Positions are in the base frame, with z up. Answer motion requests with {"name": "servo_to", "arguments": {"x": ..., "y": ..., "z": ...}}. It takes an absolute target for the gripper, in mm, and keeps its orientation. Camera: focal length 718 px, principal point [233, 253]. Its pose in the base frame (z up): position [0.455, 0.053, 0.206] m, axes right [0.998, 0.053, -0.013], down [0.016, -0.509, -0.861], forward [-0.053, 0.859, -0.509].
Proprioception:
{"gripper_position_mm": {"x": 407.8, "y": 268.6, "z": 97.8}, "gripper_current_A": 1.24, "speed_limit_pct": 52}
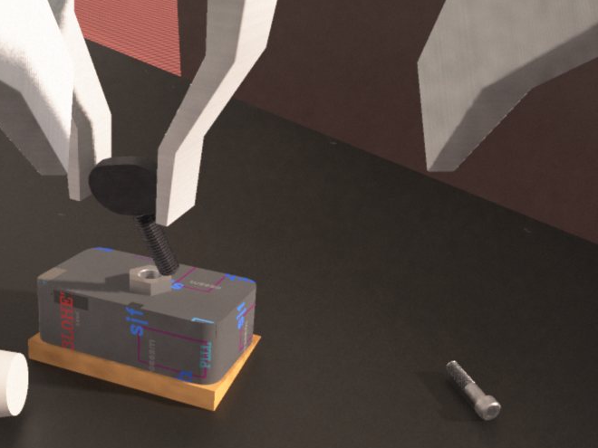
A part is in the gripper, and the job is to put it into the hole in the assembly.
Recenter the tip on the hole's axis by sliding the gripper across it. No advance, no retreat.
{"name": "servo_to", "arguments": {"x": 399.7, "y": 275.9, "z": 97.1}}
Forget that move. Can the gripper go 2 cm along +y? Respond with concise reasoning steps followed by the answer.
Now at {"x": 407.8, "y": 268.6, "z": 97.8}
Move by {"x": 0.0, "y": 20.0, "z": 0.0}
x: 407.8 + 0.0 = 407.8
y: 268.6 + 20.0 = 288.6
z: 97.8 + 0.0 = 97.8
Final answer: {"name": "servo_to", "arguments": {"x": 407.8, "y": 288.6, "z": 97.8}}
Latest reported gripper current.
1.24 A
